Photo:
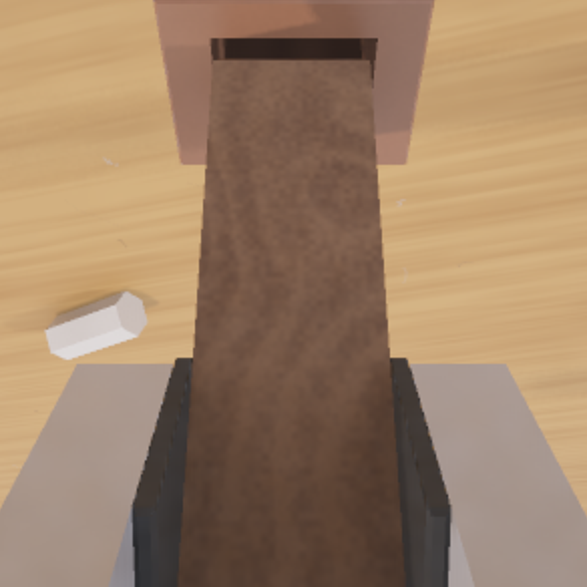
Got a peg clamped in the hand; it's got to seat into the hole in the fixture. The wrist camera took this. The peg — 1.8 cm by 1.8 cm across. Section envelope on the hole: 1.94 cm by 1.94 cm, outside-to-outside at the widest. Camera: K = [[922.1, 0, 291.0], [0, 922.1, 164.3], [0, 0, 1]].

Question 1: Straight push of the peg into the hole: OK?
Yes. It's lined up and straight, so slide it straight in.
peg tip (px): [291, 103]
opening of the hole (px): [293, 92]
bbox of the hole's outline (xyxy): [209, 38, 377, 140]
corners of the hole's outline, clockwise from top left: [209, 38], [377, 38], [366, 140], [220, 140]
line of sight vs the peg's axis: 50.3 deg
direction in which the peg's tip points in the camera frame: [0.00, -0.81, 0.59]
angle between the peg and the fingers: 41.5 deg
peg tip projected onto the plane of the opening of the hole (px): [291, 92]
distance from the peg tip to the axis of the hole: 0.3 mm
